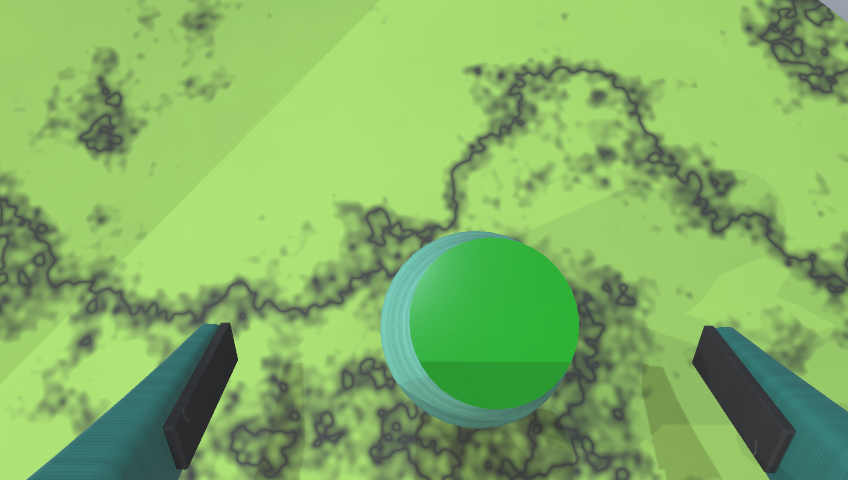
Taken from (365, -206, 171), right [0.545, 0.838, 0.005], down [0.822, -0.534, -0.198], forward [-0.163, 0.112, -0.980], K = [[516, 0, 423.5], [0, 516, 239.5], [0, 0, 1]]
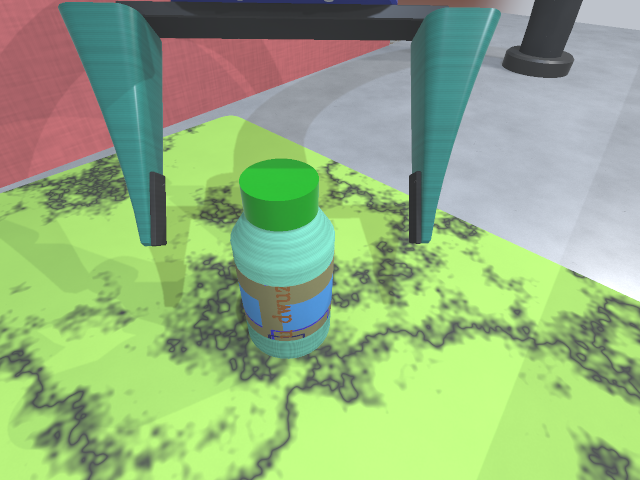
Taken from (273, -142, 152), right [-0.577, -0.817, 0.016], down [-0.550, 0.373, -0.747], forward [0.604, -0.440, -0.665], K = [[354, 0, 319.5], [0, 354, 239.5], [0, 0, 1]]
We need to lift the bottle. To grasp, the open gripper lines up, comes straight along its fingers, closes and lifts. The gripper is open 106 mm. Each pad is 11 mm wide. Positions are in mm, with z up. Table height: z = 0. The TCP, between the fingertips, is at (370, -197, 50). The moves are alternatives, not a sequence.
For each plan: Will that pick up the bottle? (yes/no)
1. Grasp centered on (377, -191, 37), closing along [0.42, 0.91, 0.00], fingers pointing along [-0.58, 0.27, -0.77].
yes
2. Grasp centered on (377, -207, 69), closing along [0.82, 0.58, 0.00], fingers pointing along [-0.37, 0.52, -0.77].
no
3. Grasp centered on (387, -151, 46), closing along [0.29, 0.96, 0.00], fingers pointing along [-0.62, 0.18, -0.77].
no
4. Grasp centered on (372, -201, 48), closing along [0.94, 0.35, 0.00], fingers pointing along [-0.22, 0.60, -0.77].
yes
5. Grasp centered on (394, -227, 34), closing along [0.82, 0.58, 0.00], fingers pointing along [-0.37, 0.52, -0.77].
no
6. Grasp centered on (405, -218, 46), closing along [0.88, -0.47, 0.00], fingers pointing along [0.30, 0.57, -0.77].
no
